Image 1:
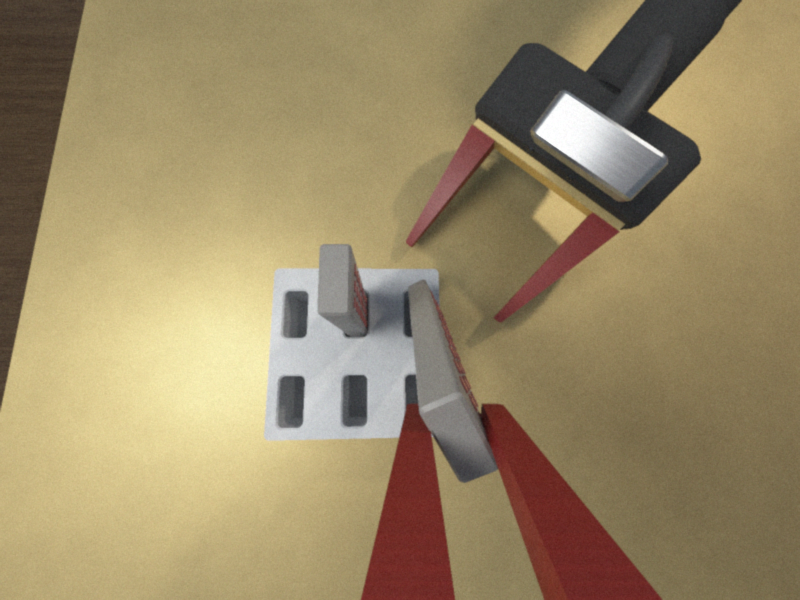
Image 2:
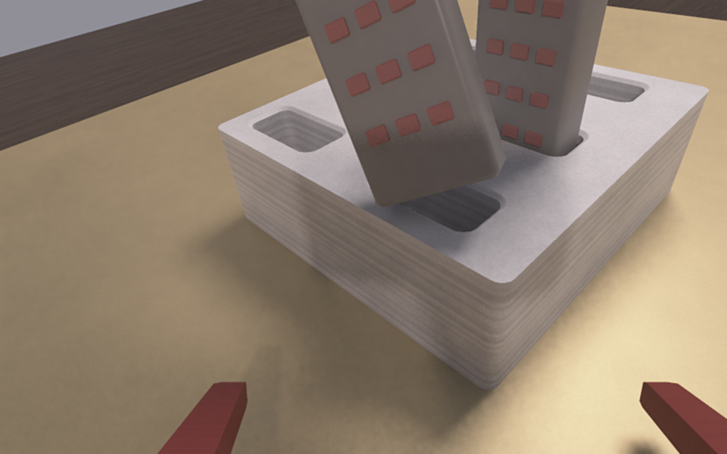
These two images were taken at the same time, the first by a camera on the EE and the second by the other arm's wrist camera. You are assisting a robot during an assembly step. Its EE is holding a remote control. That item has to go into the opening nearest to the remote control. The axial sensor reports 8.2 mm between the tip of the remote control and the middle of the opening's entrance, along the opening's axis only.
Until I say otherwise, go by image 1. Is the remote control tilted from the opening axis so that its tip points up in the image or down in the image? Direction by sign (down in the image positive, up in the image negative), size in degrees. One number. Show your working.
Tip at [425, 300]
50 mm back along its center line: [432, 327]
If it were straight, that would be at [436, 284]
The difference has a component of 41.1 px down in the image
At about 1.76 px/mm, that's 41.1 / 1.76 = 23.4 mm
Its upper end leans asin(23.4 / 50) = 28° that way, so its tip points up in the image
So: -28
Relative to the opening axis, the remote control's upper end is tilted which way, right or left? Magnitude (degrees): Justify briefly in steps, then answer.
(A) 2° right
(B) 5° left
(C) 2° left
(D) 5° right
Tip at [425, 300]
50 mm back along its center line: [432, 327]
If it were straight, that would be at [436, 284]
The difference has a component of 3.6 px left
At about 1.77 px/mm, that's 3.6 / 1.77 = 2.0 mm
Its upper end leans asin(2.0 / 50) = 2° that way, so its tip points right
So: C
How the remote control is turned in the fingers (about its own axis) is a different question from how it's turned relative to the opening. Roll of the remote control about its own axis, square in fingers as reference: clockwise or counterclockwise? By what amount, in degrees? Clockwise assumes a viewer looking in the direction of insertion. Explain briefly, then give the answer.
Across its tip, its midline runs from [418, 304] to [432, 297]
Square in the fingers, that would run from [417, 300] to [433, 300]
So it's rolled about 27° counterclockwise
So: 27° counterclockwise
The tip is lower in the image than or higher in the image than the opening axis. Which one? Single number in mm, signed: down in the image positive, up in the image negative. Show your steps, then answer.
Tip at [425, 300], opening at [415, 313]
Gap along the axis ≈ 8.2 mm
Pushed straight in, it lands at [423, 303]
Its miss has a component of 10.3 px up in the image
Scale that way ≈ 1.34 px/mm
Offset = 10.3 / 1.34 = 7.7 mm
So: -7.7
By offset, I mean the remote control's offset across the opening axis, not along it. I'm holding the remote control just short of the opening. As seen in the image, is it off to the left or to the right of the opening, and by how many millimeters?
To the right, 6.0 mm
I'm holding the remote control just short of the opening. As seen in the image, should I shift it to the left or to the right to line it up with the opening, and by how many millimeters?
To the left, 6.0 mm
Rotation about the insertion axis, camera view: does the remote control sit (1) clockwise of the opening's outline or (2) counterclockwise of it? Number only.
2
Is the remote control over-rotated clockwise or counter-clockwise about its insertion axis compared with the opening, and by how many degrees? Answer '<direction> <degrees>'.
counter-clockwise 27
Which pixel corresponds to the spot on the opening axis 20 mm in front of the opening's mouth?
[418, 308]
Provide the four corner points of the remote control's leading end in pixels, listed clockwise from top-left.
[409, 287], [423, 280], [440, 314], [426, 320]
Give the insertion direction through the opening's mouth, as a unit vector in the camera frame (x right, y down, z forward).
[-0.05, 0.19, 0.98]
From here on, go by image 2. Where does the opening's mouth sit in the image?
[432, 190]
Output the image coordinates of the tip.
[441, 185]
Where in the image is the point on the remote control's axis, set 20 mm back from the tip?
[413, 105]
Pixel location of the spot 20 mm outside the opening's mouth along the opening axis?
[433, 122]
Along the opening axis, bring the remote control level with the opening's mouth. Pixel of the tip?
[440, 212]
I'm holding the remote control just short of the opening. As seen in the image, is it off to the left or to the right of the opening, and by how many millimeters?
To the right, 2.1 mm
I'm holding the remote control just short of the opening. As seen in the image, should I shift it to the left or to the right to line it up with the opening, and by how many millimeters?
To the left, 2.1 mm
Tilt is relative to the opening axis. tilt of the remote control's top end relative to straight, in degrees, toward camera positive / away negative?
-20°
